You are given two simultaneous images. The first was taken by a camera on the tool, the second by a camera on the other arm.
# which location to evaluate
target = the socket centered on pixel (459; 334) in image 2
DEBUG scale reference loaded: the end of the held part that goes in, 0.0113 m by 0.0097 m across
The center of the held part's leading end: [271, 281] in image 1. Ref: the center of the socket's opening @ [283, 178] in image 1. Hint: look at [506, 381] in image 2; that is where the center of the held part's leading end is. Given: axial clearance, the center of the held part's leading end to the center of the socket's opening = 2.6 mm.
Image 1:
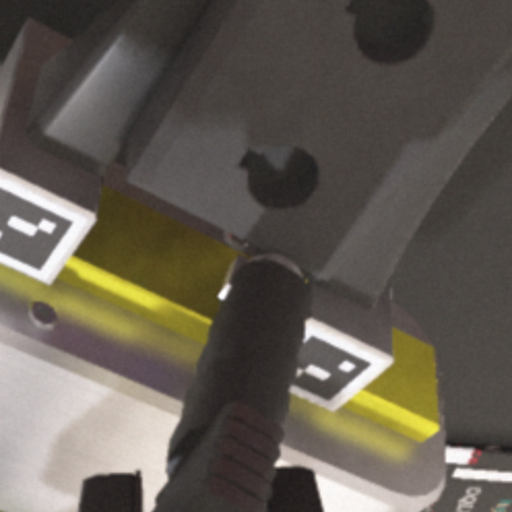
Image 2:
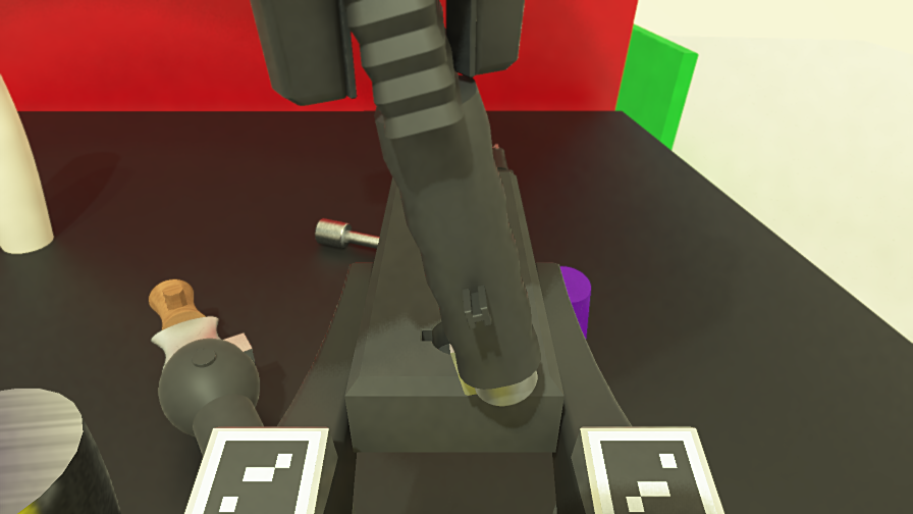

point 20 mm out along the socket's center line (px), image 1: [296, 261]
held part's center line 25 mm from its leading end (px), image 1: [244, 375]
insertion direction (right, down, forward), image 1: [-0.02, -0.70, 0.71]
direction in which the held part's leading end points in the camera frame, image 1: [0.21, -0.61, 0.77]
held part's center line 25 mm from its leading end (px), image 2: [468, 248]
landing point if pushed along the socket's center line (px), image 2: [505, 394]
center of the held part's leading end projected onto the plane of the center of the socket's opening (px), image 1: [270, 271]
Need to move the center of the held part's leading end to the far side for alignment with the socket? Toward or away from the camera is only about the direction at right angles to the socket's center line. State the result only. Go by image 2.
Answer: yes
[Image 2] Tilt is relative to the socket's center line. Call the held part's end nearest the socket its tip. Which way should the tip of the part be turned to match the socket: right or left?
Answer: Left
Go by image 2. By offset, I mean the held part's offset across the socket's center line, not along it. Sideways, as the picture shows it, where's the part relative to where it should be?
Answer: Too far right
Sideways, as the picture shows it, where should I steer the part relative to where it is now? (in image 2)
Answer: Further left
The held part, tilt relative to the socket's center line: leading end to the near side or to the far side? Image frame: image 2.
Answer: far side
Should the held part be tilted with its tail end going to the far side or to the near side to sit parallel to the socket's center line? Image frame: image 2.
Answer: far side
